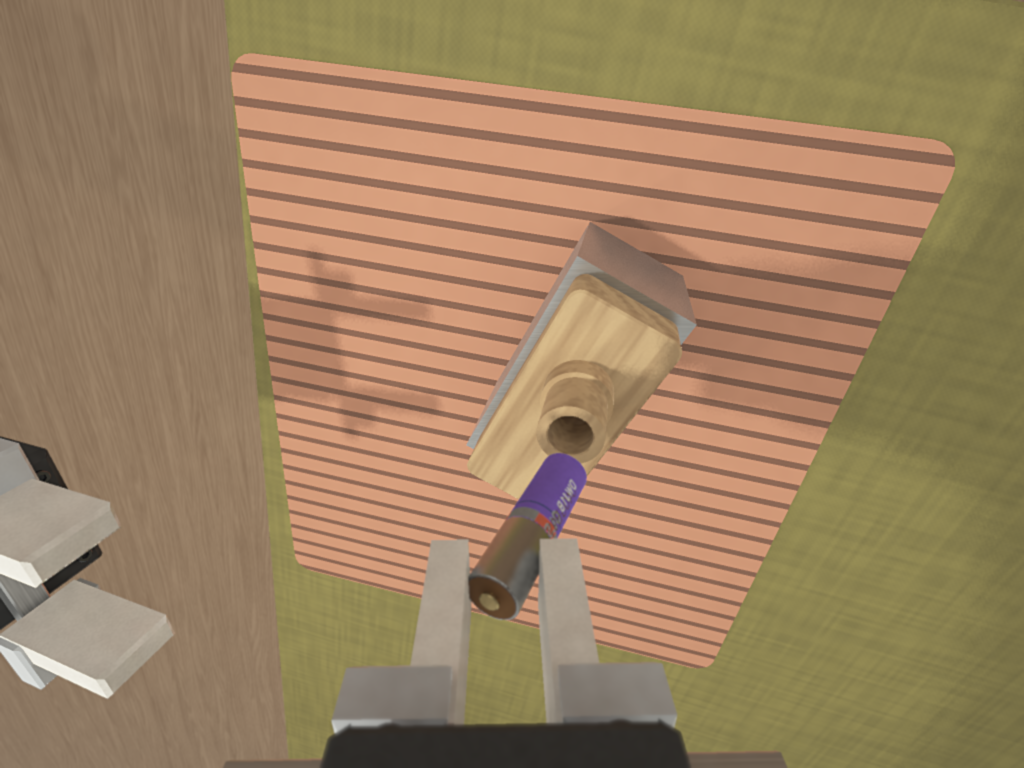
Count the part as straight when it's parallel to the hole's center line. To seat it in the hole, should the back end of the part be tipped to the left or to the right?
right

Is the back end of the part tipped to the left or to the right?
left

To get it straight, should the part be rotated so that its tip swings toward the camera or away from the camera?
Away from the camera

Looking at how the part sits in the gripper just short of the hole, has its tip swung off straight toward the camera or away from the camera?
Its tip has swung 3° toward the camera.

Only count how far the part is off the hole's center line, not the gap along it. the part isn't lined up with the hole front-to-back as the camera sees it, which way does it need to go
back, away from the camera

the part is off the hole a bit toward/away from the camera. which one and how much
toward, 0.8 mm

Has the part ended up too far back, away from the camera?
No
